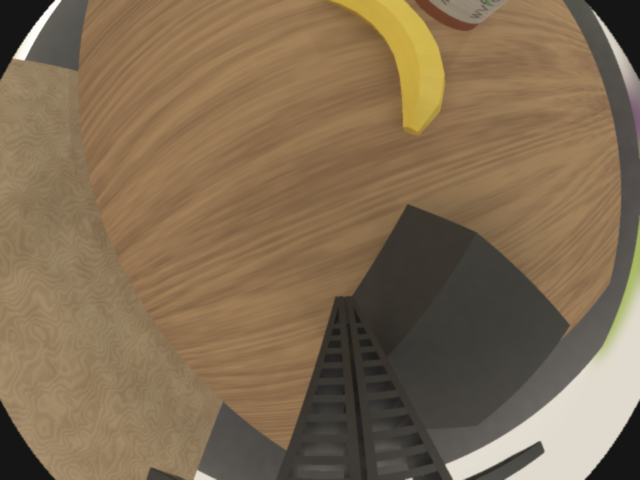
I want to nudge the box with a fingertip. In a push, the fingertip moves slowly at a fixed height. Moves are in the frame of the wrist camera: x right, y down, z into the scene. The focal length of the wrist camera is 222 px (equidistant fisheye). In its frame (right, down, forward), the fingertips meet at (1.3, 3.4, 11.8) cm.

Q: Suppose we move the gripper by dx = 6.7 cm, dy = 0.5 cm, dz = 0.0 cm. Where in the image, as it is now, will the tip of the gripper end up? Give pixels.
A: (448, 303)

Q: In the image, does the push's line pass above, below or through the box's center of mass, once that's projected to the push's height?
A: Above it

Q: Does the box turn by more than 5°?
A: Yes

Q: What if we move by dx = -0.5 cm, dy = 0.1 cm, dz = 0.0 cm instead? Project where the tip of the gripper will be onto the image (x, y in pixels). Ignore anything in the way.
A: (335, 304)

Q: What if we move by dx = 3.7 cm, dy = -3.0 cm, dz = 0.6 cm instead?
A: (406, 247)
